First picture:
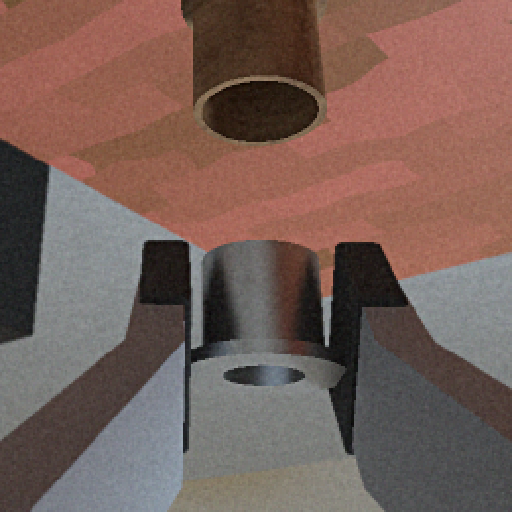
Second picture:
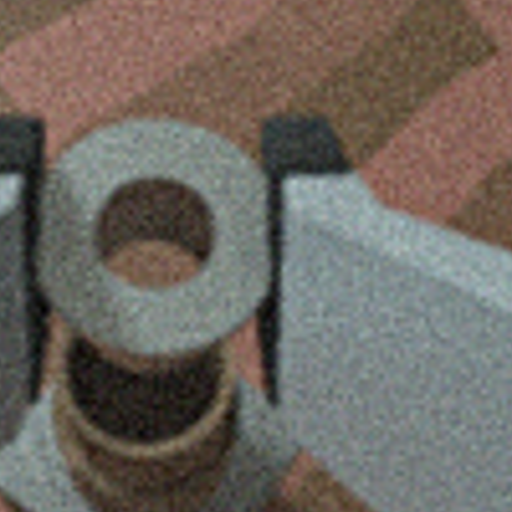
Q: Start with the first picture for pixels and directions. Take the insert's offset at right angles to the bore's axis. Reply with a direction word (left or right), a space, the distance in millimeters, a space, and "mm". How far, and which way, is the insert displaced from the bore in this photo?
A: left 1 mm
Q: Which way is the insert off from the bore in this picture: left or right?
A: left
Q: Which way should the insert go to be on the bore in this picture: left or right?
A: right
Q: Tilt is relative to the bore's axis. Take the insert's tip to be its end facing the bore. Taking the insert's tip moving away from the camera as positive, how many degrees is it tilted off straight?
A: -2°
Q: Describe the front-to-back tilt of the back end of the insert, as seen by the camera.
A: Leaning away from the camera
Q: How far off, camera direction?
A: 2 mm too far from the camera.
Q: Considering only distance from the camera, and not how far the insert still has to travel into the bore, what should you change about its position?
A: Move it closer to the camera
